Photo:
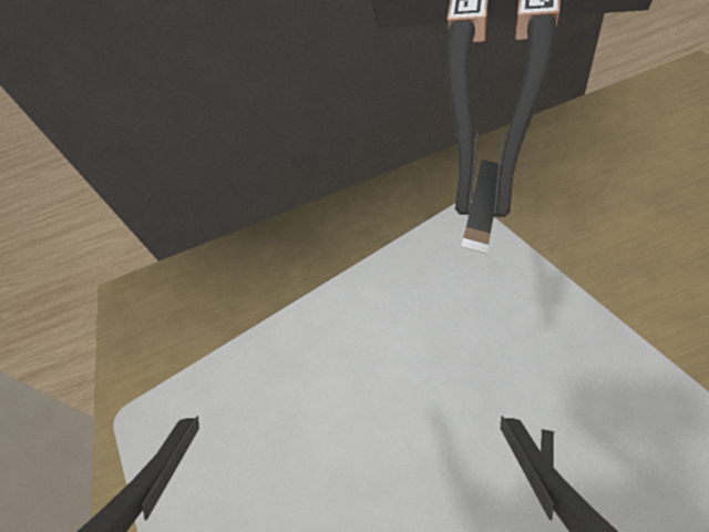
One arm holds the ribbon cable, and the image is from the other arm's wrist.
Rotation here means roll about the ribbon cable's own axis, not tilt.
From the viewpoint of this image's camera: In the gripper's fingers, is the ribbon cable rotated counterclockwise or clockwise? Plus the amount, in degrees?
clockwise, 13°

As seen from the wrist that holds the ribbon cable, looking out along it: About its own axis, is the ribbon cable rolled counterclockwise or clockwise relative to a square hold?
counterclockwise

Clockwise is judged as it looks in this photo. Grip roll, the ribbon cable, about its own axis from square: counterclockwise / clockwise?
clockwise
